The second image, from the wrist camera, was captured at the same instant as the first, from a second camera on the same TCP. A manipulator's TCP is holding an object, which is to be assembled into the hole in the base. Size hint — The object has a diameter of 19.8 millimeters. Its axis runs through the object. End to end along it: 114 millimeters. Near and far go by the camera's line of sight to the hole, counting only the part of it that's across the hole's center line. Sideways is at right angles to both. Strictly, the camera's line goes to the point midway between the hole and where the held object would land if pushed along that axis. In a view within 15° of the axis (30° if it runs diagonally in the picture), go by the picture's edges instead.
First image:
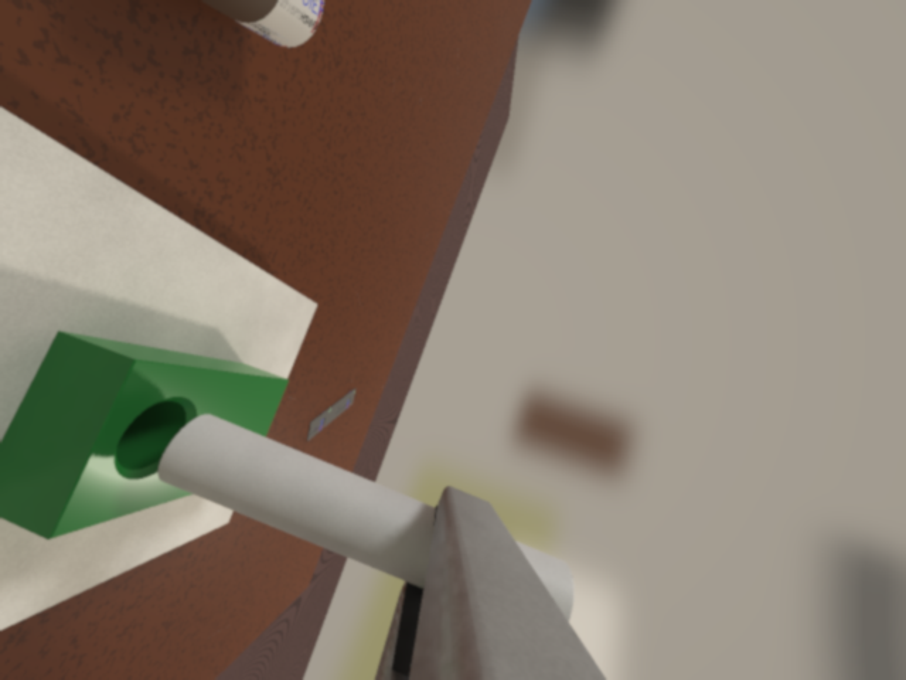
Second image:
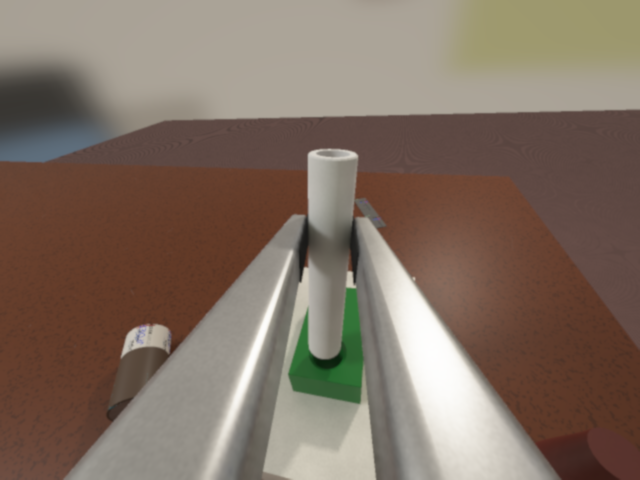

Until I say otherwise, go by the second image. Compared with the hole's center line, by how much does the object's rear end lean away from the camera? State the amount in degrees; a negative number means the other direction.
7
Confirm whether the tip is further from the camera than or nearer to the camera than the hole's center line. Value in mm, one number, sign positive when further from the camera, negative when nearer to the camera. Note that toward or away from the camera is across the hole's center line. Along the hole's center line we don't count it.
-1.2
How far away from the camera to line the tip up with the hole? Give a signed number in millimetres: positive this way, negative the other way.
1.2
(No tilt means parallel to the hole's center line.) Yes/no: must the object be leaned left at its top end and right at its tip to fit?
yes
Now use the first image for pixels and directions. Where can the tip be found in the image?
(189, 447)
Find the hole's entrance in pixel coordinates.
(160, 437)
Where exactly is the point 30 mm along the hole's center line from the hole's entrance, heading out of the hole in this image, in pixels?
(250, 473)
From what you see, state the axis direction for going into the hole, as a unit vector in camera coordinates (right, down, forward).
[-0.94, -0.31, 0.12]
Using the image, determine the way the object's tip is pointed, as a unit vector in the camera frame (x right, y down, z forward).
[-0.92, -0.39, -0.02]
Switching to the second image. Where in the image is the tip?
(324, 344)
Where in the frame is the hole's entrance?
(327, 351)
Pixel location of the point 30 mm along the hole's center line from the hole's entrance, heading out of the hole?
(324, 324)
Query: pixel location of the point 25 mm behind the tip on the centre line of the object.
(326, 315)
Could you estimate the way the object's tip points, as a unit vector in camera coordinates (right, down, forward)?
[-0.02, 0.87, 0.50]
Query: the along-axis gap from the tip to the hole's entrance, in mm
10.7
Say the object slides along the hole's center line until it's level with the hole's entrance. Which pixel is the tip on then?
(325, 353)
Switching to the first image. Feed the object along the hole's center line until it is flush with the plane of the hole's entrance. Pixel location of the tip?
(157, 434)
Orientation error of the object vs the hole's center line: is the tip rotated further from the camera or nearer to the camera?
Nearer
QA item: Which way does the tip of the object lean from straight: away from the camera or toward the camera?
The tip leans 9° toward the camera.
